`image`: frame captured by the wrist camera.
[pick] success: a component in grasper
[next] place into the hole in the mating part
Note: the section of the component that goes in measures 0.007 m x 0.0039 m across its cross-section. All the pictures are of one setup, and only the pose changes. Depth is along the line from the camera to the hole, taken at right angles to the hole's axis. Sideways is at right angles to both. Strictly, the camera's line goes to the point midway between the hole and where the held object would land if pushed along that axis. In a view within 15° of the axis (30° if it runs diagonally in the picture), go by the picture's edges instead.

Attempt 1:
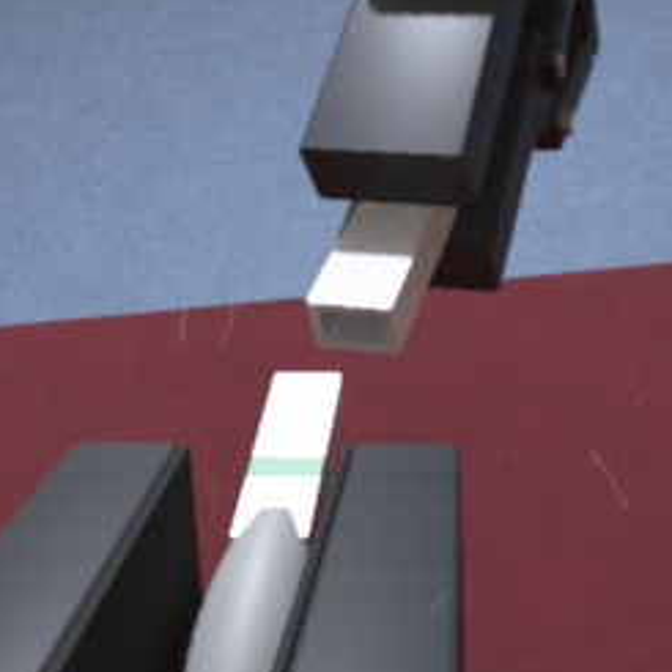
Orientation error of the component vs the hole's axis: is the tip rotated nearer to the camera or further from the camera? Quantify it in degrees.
Further, 6°
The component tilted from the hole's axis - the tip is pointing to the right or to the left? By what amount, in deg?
Left, 10°
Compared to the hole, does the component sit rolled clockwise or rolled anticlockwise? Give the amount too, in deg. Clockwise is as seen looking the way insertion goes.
Clockwise, 5°
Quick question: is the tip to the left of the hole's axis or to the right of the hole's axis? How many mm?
Left, 2 mm
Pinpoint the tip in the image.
(311, 384)

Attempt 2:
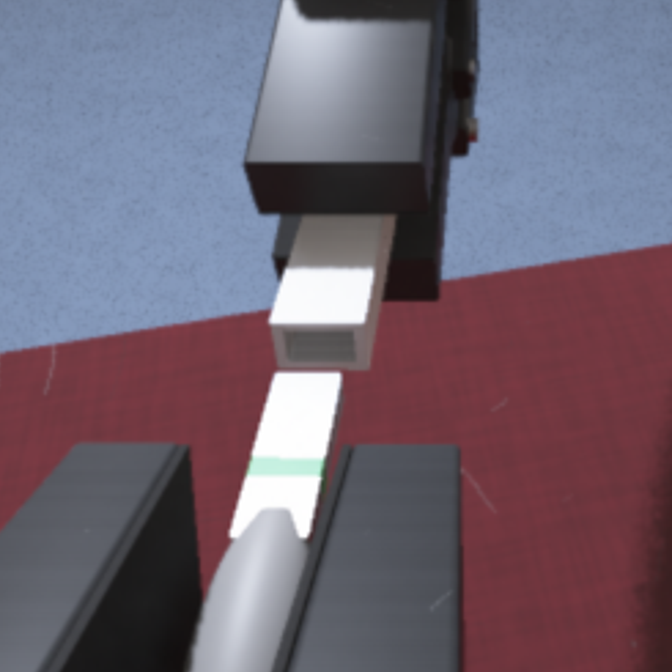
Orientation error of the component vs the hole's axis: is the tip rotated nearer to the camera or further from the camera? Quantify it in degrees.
0°
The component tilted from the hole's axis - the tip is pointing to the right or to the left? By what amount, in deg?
0°
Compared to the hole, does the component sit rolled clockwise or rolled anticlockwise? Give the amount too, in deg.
0°
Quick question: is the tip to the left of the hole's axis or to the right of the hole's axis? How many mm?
0 mm
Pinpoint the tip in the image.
(310, 384)

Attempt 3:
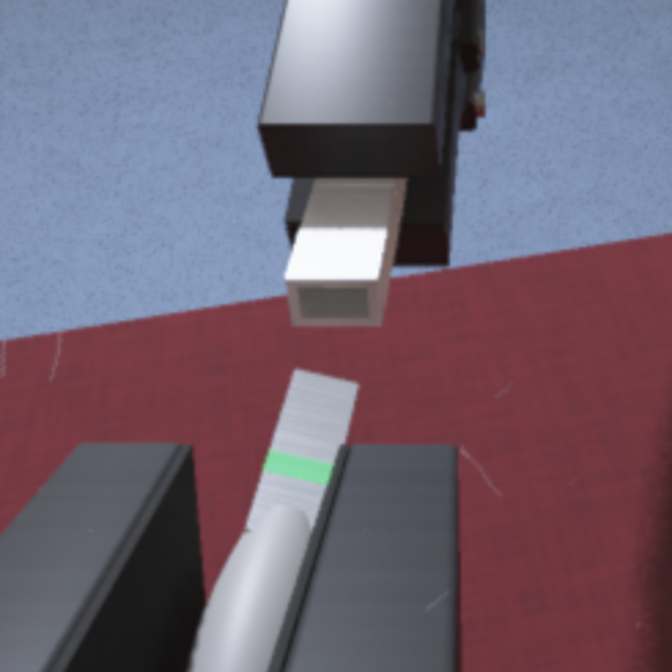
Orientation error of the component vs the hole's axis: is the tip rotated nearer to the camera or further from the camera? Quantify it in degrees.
Further, 1°
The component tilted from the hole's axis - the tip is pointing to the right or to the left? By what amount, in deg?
Right, 2°
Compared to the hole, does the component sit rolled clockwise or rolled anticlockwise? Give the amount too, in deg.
Clockwise, 17°
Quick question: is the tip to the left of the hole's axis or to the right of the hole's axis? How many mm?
Right, 1 mm
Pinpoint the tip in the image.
(323, 387)

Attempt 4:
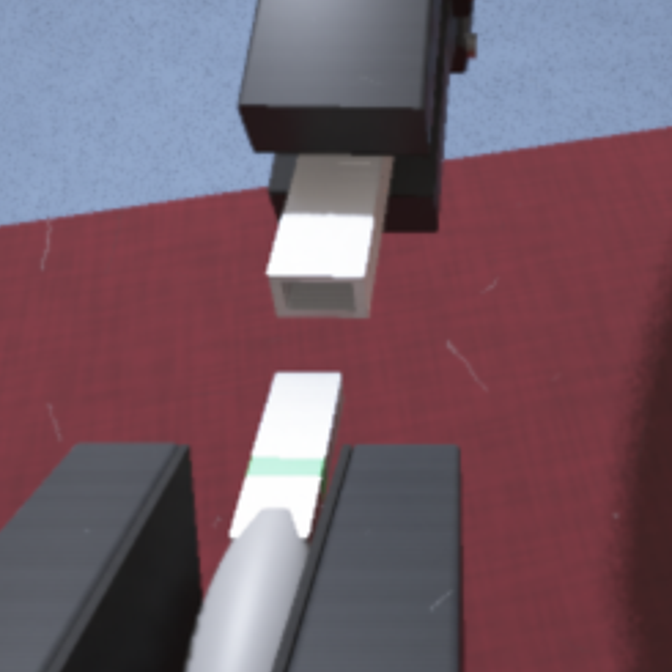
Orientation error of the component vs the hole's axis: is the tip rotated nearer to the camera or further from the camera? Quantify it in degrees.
Further, 8°
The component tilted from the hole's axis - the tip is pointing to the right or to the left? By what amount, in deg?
Right, 2°
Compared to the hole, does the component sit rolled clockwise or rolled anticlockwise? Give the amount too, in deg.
Anticlockwise, 1°
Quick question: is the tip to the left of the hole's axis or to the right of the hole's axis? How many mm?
Right, 1 mm
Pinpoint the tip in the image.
(310, 384)

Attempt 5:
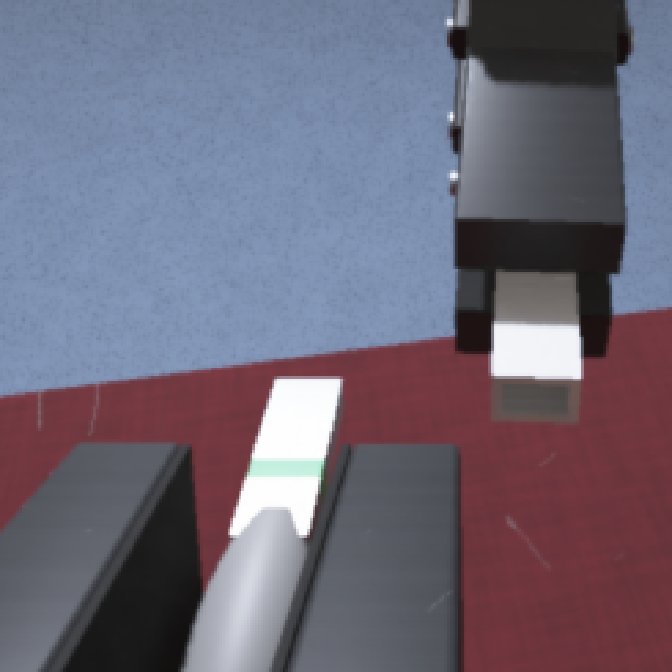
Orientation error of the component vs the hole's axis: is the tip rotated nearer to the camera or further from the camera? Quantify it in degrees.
0°
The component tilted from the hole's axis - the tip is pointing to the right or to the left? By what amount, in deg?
0°
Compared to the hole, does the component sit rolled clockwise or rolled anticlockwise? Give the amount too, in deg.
Anticlockwise, 3°
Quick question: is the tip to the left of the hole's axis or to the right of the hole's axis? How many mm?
Left, 26 mm
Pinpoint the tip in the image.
(311, 391)
